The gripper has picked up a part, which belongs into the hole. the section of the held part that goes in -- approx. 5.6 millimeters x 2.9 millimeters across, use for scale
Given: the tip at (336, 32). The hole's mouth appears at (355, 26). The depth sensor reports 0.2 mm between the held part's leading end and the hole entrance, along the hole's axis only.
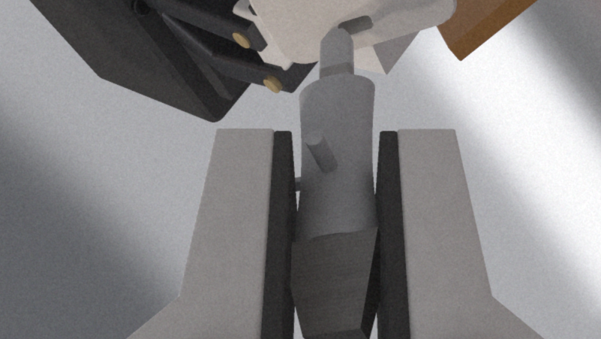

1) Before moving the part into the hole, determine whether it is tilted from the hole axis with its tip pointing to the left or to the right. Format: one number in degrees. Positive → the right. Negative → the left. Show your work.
Tip at (336, 32)
50 mm back along its center line: (336, 281)
If it were straight, that would be at (336, 281)
The difference has a component of 0.7 px to the left
At about 7.36 px/mm, that's 0.7 / 7.36 = 0.1 mm
Its back end leans asin(0.1 / 50) = 0° that way
Answer: 0

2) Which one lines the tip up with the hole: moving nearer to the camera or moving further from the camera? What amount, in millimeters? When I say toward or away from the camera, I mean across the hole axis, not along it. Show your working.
Tip at (336, 32), hole at (355, 26)
Gap along the axis ≈ 0.2 mm
Pushed straight in, it lands at (336, 32)
Its miss has a component of 5.9 px further from the camera
Scale that way ≈ 4.45 px/mm
Offset = 5.9 / 4.45 = 1.3 mm
Answer: Nearer, 1.3 mm

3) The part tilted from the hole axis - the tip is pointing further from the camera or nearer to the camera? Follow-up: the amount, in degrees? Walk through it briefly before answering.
Tip at (336, 32)
50 mm back along its center line: (336, 281)
If it were straight, that would be at (336, 281)
The difference has a component of 0.1 px further from the camera
At about 3.7 px/mm, that's 0.1 / 3.7 = 0.0 mm
Its back end leans asin(0.0 / 50) = 0° that way
Answer: 0°

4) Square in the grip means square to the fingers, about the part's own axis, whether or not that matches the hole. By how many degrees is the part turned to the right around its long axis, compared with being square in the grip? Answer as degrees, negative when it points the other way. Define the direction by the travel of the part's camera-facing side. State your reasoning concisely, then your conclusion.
Across its tip, its midline runs from (328, 34) to (345, 30)
Square in the fingers, that would run from (328, 32) to (345, 32)
So it's rolled about 18° to the left
Answer: -18

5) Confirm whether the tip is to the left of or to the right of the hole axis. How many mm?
Left, 3.3 mm

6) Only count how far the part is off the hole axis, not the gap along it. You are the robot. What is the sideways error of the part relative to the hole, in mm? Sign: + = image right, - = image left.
-3.3 mm

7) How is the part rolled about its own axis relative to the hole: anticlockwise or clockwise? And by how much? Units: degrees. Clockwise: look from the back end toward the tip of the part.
Clockwise, 3°

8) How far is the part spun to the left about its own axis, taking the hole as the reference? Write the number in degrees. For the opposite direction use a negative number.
-3
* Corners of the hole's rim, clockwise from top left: (336, 24), (368, 14), (374, 27), (343, 37)
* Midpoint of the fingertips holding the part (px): (335, 177)
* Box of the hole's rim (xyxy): [336, 14, 374, 37]
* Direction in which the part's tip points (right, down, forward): [0.00, -0.81, 0.59]
